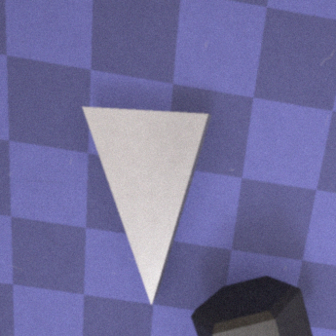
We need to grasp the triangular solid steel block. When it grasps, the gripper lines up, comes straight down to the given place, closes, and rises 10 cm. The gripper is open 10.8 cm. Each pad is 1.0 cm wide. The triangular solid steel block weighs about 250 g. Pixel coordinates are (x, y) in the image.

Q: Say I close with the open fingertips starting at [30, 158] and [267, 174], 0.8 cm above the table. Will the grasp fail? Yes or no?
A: No
